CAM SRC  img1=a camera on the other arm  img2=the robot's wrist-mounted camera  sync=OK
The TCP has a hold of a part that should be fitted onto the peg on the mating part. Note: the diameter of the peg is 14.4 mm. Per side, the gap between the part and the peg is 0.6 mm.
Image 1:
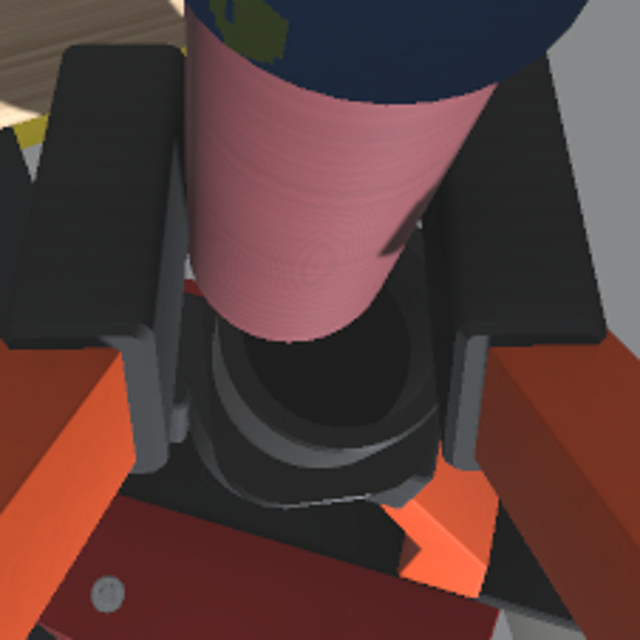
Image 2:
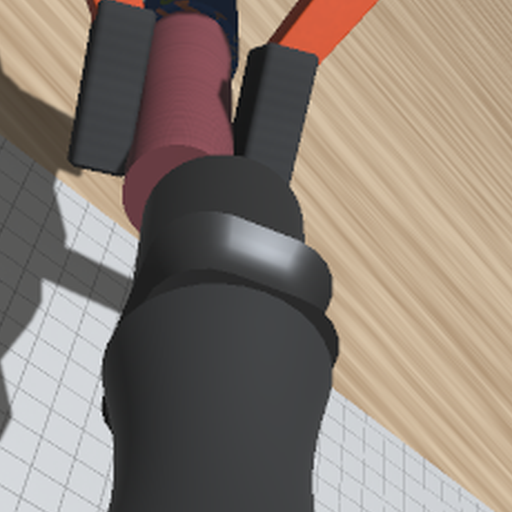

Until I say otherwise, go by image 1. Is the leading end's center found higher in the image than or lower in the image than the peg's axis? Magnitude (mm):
lower, 3 mm
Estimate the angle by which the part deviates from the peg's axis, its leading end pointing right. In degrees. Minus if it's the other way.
1
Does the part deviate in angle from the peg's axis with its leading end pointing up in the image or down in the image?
down
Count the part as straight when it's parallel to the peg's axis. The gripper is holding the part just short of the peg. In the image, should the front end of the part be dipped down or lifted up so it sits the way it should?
up
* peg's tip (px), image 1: x=290, y=235
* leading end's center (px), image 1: x=343, y=319
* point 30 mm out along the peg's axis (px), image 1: x=267, y=321
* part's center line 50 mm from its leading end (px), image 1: x=291, y=391
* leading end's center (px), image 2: x=222, y=228
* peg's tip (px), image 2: x=178, y=198
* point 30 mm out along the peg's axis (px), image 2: x=170, y=332
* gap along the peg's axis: 11 mm
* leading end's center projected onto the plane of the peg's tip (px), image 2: x=222, y=184
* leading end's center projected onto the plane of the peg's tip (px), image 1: x=359, y=286
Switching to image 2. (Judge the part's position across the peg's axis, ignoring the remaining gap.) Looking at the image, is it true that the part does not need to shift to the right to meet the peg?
Yes
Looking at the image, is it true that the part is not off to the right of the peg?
No
